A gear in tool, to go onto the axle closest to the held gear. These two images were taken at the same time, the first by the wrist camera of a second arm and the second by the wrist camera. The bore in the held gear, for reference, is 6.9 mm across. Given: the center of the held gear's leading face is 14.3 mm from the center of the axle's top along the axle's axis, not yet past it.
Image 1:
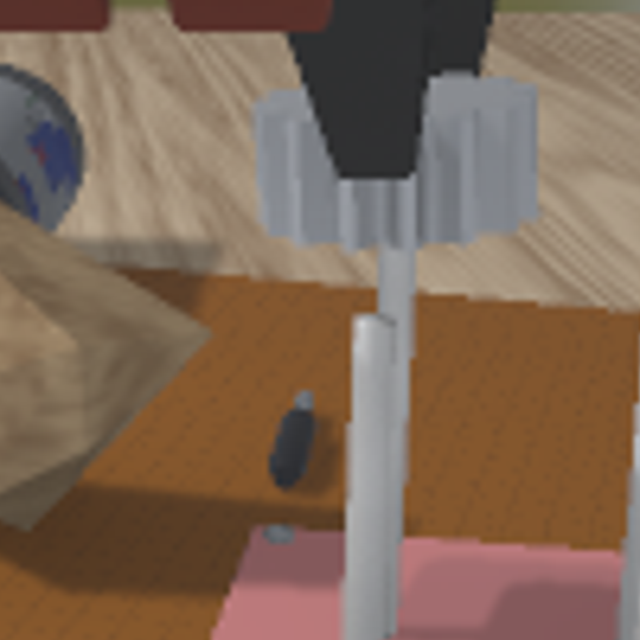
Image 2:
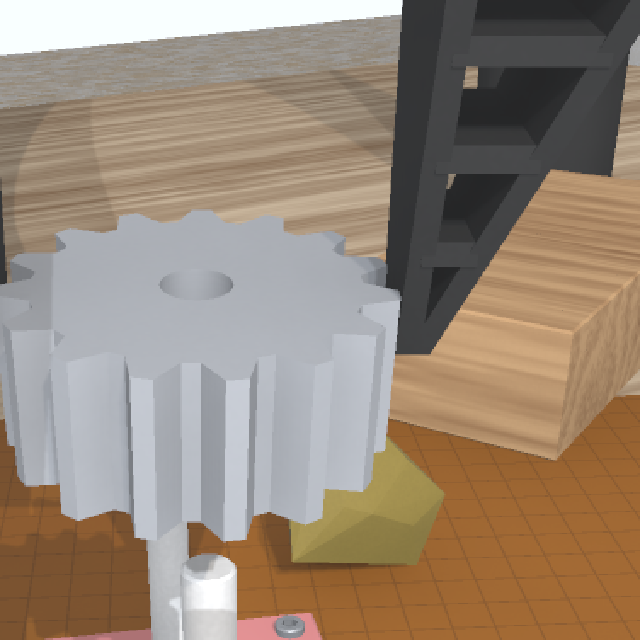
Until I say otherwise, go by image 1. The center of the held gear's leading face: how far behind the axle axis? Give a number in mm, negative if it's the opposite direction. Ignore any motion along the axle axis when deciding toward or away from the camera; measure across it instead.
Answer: 0.3
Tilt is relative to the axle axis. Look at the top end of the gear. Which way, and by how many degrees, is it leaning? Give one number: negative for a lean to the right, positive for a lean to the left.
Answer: +5°
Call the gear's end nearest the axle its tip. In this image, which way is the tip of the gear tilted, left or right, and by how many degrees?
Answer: Right, 5 degrees
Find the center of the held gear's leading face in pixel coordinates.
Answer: (399, 216)
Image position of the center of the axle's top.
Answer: (375, 319)
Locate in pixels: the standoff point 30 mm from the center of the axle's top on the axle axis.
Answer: (385, 98)
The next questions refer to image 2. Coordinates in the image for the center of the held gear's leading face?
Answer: (196, 432)
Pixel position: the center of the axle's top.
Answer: (208, 566)
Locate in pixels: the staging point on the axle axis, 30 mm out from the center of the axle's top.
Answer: (201, 290)
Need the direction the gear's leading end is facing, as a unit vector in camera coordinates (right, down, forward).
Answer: [0.00, 0.82, 0.58]
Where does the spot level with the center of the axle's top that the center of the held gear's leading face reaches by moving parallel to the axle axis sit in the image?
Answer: (199, 554)
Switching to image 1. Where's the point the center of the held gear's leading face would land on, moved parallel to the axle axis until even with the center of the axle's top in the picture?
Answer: (394, 319)
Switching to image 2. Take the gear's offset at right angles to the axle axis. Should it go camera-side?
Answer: Yes.
